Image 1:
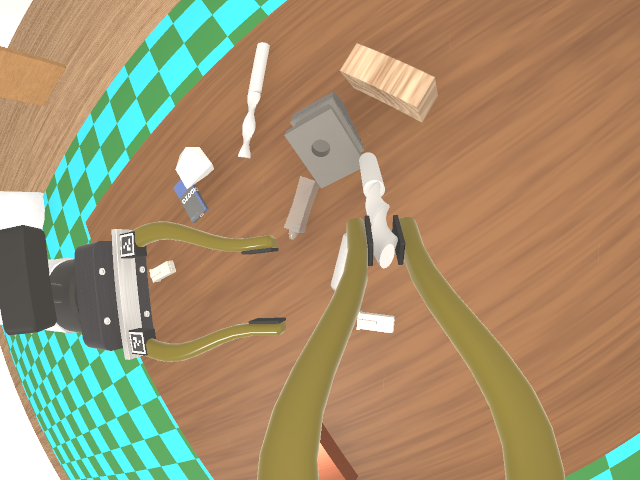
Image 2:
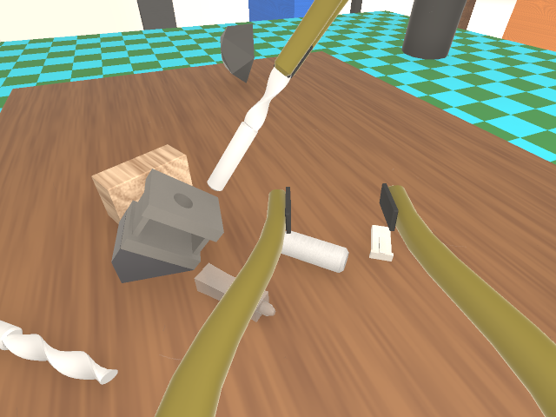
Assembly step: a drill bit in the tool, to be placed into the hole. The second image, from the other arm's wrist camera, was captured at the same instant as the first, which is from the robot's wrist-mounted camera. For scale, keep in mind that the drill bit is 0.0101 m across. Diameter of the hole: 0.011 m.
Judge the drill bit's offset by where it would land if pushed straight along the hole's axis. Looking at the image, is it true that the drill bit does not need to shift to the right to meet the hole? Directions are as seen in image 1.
Yes
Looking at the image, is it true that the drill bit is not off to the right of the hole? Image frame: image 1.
No
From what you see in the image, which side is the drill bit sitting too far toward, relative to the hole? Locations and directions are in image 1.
The right
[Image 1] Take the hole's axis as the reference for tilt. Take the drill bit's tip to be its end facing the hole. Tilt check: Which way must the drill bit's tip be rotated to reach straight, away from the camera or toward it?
The tip must be rotated 5° toward the camera.
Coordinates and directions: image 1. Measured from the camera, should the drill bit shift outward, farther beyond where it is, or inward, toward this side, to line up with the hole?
Inward
